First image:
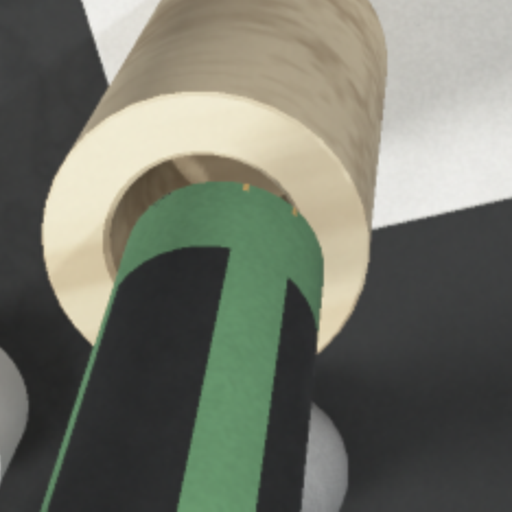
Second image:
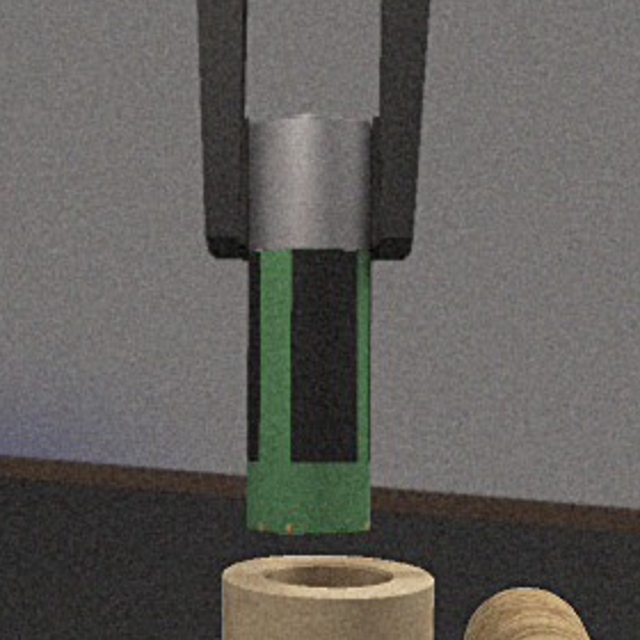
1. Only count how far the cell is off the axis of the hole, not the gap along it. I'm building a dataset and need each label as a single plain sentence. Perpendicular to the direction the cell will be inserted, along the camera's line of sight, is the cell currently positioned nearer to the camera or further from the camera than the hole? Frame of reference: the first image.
It is positioned nearer to the camera.
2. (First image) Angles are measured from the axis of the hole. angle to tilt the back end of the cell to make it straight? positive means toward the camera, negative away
+6°
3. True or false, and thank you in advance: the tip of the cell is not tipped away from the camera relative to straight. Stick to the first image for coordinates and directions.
True
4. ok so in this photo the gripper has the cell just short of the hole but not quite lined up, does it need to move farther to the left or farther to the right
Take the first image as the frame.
farther to the left
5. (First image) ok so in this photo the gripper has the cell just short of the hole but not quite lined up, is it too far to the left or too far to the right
too far to the right
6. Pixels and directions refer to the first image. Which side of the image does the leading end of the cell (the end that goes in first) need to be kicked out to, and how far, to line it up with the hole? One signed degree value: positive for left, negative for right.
-3°
